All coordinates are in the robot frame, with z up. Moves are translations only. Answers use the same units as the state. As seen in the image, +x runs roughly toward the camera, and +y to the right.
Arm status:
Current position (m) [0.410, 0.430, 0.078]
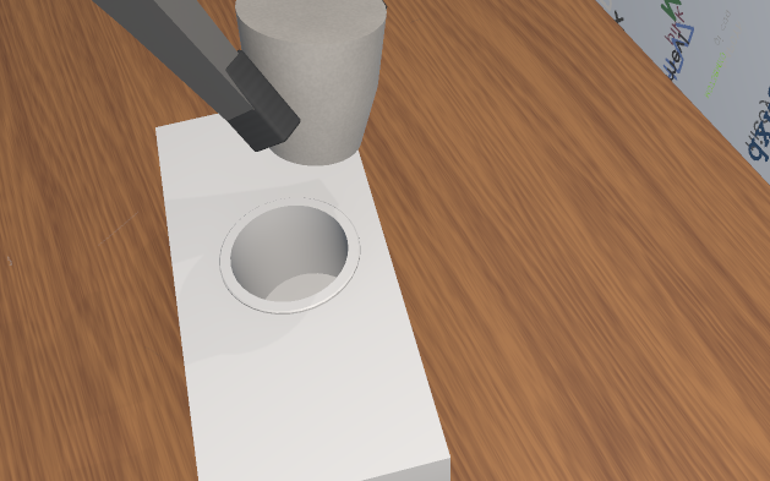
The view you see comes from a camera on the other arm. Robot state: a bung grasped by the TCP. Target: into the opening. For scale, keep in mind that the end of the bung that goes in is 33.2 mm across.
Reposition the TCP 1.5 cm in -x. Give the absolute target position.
[0.395, 0.430, 0.078]

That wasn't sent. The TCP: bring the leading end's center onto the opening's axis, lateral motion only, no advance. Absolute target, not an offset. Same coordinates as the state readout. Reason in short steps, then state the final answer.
Now at [0.410, 0.430, 0.078]
Move by [0.019, -0.013, 0.000]
x: 0.410 + 0.019 = 0.429
y: 0.430 - 0.013 = 0.417
z: 0.078 + 0.000 = 0.078
Answer: [0.429, 0.417, 0.078]
